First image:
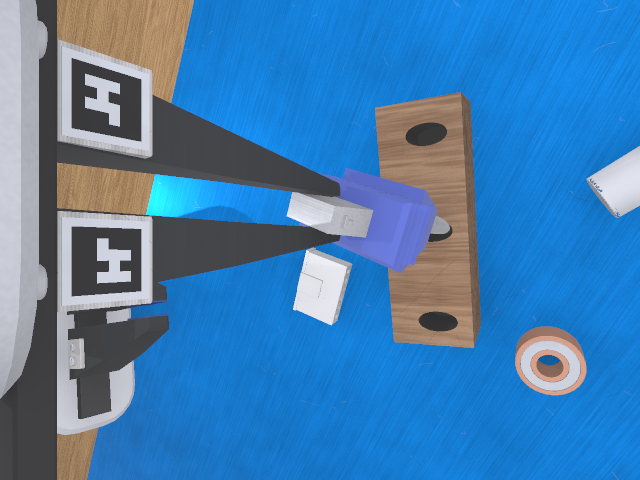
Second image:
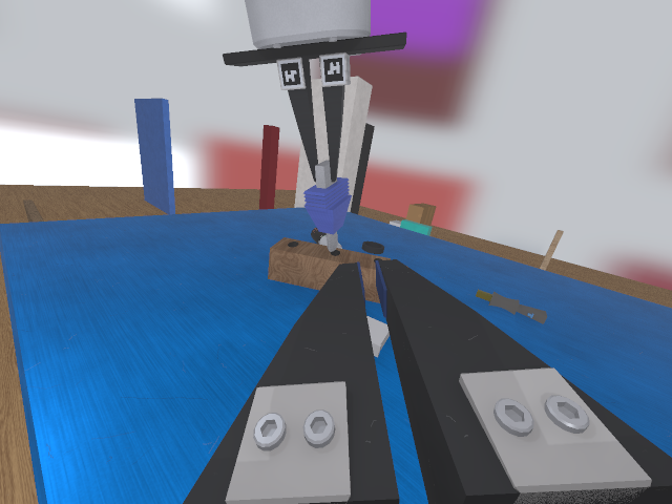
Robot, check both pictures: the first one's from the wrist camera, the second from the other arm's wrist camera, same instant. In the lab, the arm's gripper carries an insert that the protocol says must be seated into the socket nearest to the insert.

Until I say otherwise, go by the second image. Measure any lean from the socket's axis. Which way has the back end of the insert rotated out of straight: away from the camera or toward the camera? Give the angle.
Toward the camera, 14°

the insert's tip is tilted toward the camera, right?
no

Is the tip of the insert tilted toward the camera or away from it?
away

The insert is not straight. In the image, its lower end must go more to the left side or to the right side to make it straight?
left

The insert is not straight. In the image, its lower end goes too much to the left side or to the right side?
right

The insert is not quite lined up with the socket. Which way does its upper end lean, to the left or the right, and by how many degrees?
To the left, 12°

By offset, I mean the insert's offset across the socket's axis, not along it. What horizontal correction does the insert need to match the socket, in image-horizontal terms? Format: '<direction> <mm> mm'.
right 2.9 mm

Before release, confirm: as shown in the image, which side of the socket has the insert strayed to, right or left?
Left

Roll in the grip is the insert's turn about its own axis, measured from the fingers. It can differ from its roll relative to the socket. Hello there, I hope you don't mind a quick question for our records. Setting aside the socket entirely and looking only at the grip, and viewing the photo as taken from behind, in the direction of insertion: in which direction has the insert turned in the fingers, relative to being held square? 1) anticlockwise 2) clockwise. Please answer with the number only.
2

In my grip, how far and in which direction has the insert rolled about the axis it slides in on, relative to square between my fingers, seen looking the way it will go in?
19° clockwise

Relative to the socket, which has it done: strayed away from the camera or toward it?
away

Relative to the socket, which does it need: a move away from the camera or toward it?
toward

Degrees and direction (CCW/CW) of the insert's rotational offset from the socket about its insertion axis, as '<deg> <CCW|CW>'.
19 CW
